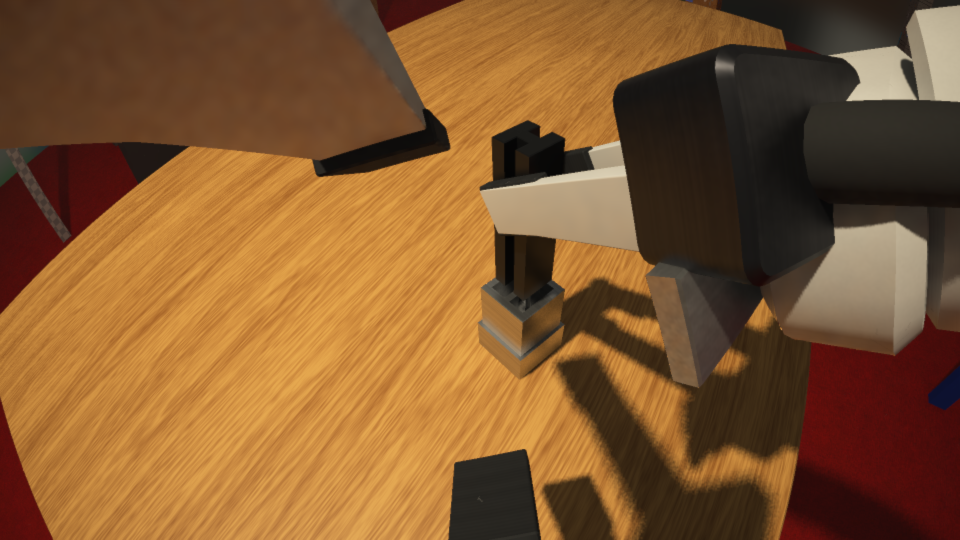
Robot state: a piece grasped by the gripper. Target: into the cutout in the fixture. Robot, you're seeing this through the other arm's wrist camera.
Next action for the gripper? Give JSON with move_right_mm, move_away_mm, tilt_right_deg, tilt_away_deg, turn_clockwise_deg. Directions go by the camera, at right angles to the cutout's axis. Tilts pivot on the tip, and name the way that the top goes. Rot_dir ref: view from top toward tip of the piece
{"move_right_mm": -0.2, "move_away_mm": 0.1, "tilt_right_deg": 0, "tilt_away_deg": 0, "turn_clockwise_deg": 0}
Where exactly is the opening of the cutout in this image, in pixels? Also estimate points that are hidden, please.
(522, 287)
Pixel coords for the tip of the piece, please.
(523, 279)
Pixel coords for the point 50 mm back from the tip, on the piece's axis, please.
(526, 199)
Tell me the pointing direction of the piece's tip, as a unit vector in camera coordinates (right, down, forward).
[0.04, 0.68, 0.73]
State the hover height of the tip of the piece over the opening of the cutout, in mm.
6.4 mm
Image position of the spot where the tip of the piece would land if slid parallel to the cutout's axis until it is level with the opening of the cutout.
(523, 288)
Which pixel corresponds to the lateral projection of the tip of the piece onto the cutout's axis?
(523, 279)
